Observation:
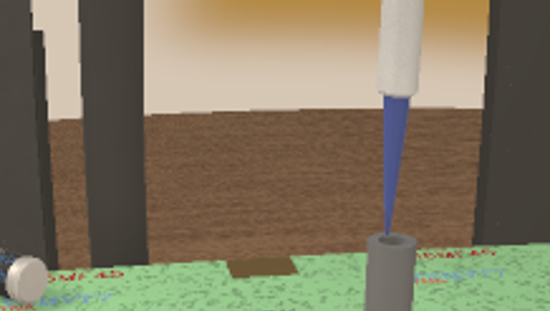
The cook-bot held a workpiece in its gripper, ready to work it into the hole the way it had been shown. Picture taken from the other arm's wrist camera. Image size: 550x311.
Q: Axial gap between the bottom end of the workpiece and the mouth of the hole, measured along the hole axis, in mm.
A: 1.9 mm
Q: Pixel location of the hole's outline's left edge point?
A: [378, 239]
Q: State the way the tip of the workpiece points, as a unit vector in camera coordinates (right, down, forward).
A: [-0.03, 0.89, 0.45]
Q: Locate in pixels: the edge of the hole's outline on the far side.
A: [392, 235]
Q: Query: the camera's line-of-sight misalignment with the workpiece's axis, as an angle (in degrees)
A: 69
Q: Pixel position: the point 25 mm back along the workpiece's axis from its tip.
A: [393, 150]
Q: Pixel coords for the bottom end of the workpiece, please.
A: [386, 233]
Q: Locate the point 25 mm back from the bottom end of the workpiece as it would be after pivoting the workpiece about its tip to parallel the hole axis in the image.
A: [391, 148]
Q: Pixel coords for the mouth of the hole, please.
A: [392, 240]
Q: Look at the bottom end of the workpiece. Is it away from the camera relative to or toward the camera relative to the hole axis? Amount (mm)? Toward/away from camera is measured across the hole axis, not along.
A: Unclear from this view: somewhere between 2.0 mm toward and 8.0 mm away. A closer look or another angle would help.
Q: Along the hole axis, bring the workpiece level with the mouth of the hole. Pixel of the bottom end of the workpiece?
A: [386, 240]
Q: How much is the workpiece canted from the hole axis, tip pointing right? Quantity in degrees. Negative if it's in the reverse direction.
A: -1
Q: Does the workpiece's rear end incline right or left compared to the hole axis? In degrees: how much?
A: 1 degree right
